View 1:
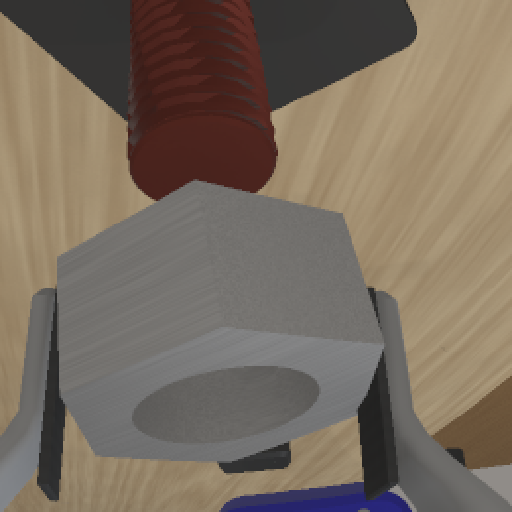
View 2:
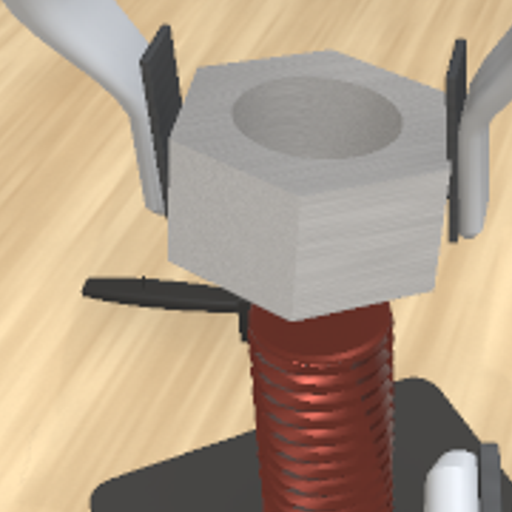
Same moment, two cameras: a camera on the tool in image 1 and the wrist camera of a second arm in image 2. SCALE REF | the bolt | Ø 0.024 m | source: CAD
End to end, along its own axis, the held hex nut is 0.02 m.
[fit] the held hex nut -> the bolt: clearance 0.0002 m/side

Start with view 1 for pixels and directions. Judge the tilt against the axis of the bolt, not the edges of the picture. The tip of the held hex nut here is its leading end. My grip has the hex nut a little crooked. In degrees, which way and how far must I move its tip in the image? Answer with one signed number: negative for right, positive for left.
-5°
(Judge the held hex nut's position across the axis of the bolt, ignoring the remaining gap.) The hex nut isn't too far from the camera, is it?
Yes, it is.
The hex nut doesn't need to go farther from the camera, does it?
No, it doesn't.
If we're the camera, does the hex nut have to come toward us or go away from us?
toward us
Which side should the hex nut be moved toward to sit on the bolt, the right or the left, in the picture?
right
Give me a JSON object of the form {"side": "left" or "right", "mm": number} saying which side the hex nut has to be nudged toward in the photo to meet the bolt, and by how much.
{"side": "right", "mm": 0.7}
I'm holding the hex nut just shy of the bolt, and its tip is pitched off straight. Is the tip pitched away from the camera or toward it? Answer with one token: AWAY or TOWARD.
AWAY
